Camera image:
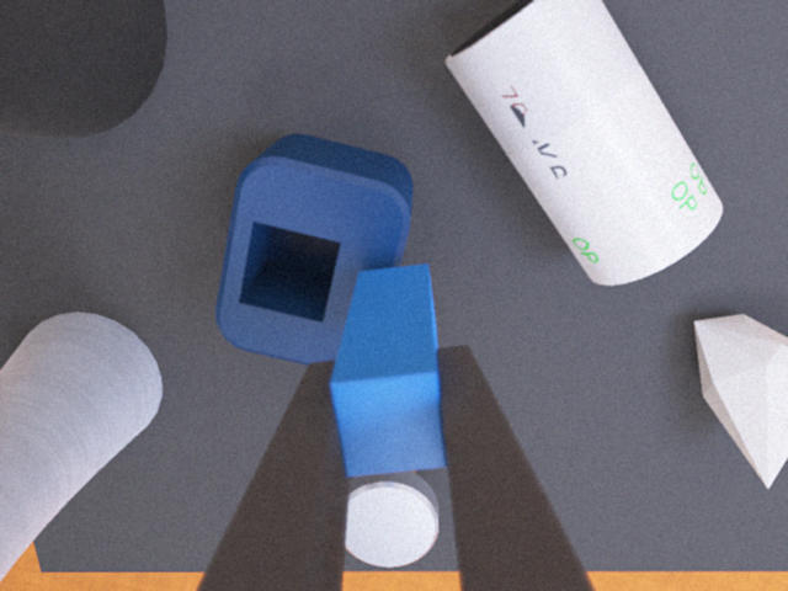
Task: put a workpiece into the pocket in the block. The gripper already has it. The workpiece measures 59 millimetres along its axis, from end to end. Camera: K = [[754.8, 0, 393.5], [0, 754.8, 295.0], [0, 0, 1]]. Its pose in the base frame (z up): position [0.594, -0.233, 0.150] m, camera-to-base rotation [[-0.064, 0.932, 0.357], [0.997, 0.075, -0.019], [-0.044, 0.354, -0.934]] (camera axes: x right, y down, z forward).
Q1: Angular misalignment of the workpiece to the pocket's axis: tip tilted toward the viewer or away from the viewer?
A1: Away
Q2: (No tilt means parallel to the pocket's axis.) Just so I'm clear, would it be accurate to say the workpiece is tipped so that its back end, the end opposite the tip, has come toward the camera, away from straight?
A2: Yes
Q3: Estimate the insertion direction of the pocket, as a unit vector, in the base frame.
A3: [0.00, 0.00, -1.00]
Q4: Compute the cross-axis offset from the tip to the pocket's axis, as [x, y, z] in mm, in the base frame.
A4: [-3.0, -24.2, 0.0]
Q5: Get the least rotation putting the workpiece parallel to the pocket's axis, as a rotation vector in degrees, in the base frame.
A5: [1, 4, 0]
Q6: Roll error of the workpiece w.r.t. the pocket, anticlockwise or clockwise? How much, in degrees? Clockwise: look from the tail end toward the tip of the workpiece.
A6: Anticlockwise, 21 degrees
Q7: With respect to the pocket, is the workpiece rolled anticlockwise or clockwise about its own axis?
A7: Anticlockwise
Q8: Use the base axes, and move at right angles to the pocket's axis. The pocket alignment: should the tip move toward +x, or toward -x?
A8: -x
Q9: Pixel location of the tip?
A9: [398, 300]
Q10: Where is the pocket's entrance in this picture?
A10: [288, 273]
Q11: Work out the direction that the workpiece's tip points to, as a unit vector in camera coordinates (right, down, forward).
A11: [0.02, -0.30, 0.95]
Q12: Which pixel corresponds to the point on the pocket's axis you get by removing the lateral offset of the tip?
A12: [286, 278]
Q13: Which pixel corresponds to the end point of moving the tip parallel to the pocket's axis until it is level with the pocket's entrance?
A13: [398, 294]
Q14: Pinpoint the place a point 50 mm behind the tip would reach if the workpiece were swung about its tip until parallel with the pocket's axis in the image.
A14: [385, 418]
